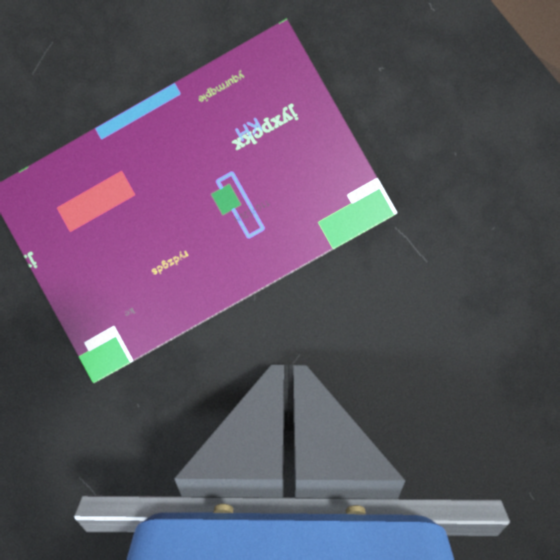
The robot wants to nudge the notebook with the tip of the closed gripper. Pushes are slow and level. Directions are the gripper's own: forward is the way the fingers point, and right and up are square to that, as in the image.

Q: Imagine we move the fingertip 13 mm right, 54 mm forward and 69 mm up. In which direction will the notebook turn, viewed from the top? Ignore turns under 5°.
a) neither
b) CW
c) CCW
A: c
